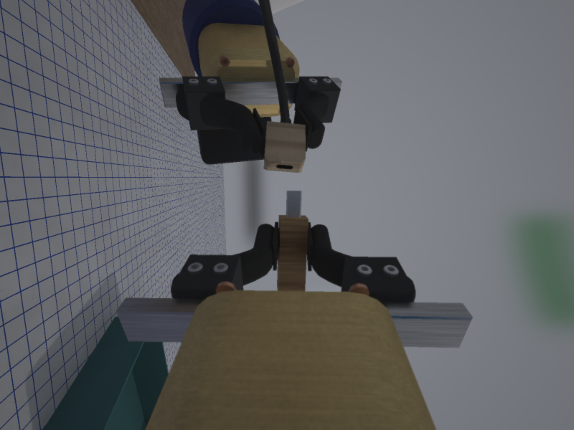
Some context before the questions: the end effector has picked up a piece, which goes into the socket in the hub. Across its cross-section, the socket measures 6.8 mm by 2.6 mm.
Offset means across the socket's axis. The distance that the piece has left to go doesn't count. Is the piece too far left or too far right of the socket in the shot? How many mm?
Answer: Right, 4.2 mm

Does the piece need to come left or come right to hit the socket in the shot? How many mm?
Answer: Left, 4.2 mm

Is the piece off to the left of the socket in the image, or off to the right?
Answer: It's off to the right.

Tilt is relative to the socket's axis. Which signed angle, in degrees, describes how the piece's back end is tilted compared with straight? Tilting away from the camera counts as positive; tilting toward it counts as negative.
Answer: +35°

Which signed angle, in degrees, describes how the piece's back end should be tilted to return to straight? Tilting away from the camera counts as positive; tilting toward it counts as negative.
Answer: -35°

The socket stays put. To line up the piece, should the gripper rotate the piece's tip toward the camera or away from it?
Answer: Rotate the tip 35° away from the camera.

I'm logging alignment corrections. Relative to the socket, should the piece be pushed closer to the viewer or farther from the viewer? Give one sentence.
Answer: It should be pushed closer to the viewer.

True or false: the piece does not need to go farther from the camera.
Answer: True
